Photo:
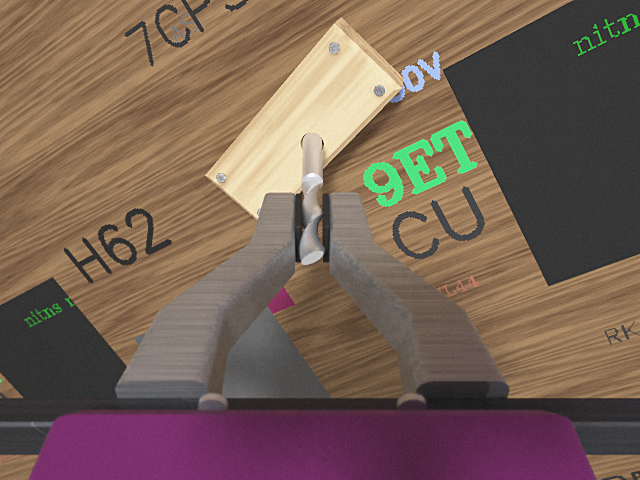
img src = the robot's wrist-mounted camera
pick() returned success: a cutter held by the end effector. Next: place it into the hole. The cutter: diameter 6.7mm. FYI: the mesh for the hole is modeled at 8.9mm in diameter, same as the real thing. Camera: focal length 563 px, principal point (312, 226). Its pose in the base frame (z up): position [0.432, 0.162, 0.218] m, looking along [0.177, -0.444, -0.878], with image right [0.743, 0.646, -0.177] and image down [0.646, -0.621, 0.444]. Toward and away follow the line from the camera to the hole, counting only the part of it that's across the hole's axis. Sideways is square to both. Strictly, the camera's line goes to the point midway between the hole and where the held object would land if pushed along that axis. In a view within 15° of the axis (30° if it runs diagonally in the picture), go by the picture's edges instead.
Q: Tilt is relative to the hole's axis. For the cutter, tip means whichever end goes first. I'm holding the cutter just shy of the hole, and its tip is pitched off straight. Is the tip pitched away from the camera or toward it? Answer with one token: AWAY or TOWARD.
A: TOWARD

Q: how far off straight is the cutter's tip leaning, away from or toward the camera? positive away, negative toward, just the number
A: -3°

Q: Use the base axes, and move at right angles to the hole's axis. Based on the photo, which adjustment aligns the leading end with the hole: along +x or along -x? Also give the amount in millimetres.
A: +x, 2 mm

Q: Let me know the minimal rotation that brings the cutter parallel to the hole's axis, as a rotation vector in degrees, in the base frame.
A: [0, -13, 0]

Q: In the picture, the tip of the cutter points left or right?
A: left

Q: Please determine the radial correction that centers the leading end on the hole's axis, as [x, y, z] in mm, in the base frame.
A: [1.9, -5.6, 0.0]

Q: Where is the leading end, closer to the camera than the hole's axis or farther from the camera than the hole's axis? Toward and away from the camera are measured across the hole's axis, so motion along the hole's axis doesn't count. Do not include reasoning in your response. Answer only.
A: Closer

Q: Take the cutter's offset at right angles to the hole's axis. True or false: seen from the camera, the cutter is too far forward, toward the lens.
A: True

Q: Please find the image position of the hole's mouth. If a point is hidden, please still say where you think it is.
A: (312, 144)

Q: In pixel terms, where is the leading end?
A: (312, 140)

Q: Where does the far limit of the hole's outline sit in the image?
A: (306, 153)

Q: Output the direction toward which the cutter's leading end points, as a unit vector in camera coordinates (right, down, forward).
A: [0.00, -0.58, 0.82]

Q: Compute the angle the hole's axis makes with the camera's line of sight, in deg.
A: 21°

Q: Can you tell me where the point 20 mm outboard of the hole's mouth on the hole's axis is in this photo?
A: (301, 162)

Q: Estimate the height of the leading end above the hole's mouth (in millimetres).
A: 12 mm

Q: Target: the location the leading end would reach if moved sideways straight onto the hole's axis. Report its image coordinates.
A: (306, 154)

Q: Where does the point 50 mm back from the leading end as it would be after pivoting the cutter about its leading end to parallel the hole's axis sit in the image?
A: (279, 197)

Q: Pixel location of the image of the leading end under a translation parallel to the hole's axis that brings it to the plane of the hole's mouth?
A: (318, 130)
